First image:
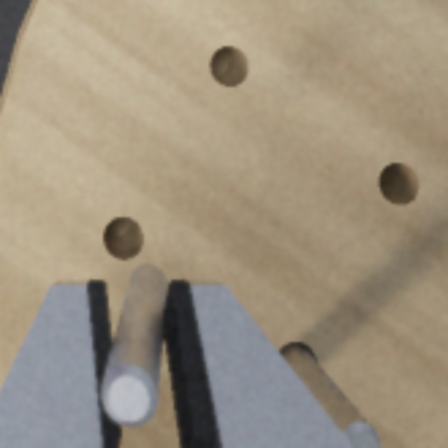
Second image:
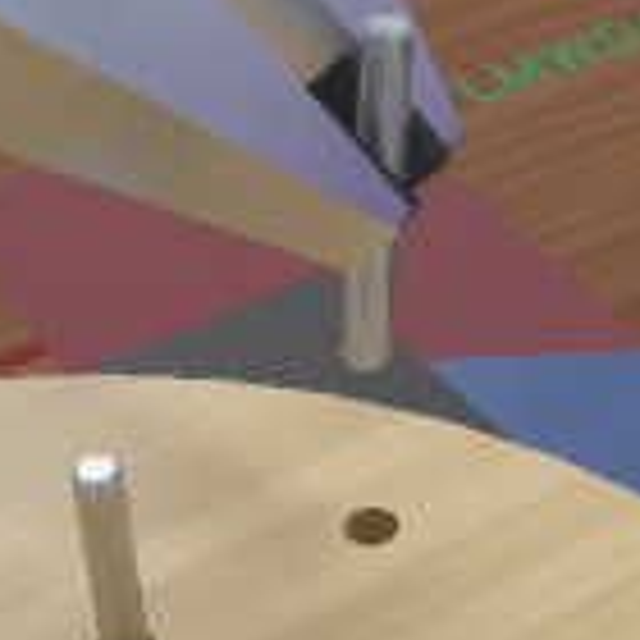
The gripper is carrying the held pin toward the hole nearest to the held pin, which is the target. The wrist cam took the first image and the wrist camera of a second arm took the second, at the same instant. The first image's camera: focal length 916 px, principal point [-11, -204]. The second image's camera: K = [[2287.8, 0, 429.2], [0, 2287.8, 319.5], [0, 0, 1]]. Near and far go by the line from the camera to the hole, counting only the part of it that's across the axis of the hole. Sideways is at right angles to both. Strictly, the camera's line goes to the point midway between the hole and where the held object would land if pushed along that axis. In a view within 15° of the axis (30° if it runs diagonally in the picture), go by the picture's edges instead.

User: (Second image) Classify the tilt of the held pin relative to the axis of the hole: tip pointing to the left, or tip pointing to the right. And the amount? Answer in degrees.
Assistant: 7° left
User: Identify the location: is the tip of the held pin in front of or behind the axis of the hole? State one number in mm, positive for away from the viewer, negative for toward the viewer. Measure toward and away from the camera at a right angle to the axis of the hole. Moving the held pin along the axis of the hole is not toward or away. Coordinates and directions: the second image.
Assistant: -0.2
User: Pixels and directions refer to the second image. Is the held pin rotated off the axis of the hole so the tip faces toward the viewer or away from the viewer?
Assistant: toward
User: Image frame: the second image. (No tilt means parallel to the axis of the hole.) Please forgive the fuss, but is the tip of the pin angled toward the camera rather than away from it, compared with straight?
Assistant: Yes
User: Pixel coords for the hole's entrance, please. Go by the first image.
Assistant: [123, 238]
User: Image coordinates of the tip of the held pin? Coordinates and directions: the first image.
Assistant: [149, 283]
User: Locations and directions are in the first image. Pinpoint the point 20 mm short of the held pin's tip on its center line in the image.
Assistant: [139, 337]
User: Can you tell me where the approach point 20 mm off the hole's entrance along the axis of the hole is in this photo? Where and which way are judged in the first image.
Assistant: [146, 282]
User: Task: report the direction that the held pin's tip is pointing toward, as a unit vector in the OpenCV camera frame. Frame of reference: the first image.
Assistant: [0.21, 0.23, 0.95]
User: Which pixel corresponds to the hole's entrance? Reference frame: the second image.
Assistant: [371, 526]
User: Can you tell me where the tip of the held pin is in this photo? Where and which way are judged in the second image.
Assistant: [365, 362]
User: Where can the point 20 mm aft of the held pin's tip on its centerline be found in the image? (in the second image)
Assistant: [378, 177]
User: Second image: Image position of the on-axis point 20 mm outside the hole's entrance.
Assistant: [361, 378]
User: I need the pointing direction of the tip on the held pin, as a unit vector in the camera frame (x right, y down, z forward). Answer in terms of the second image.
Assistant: [-0.08, 0.89, 0.45]
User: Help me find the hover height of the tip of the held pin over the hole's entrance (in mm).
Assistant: 22.2
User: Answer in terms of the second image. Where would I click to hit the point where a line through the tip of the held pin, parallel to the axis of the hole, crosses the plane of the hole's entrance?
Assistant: [375, 527]
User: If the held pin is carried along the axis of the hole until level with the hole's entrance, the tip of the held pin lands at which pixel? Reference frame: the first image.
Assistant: [123, 234]
